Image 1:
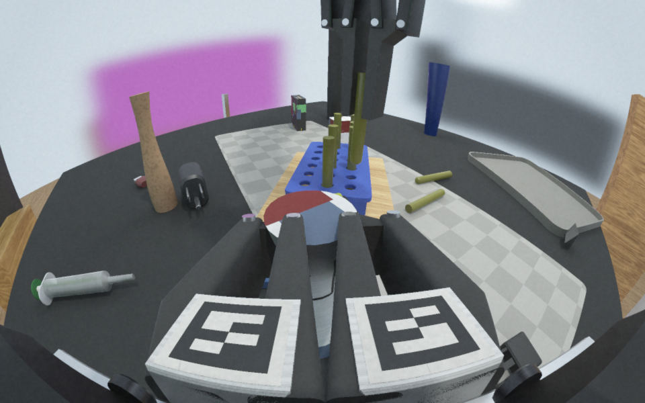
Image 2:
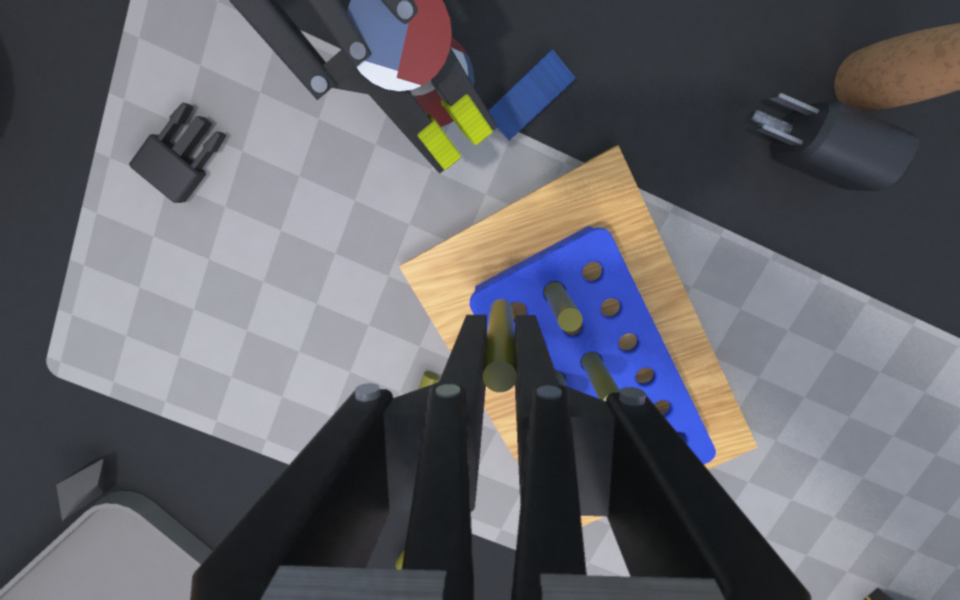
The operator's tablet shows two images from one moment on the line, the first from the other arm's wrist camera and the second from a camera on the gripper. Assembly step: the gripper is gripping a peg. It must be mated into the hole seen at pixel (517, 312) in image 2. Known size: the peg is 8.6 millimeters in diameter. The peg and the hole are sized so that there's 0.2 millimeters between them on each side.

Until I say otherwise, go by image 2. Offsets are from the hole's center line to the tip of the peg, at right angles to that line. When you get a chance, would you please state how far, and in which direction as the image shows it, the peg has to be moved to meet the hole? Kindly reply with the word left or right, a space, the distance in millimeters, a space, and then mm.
right 5.9 mm
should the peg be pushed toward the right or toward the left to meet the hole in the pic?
toward the right
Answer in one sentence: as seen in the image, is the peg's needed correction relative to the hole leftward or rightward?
Its needed correction is rightward.
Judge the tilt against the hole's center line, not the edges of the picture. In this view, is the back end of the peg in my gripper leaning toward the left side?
Yes
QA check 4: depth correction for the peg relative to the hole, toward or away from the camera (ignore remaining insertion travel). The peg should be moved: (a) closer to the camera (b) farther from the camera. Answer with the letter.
b
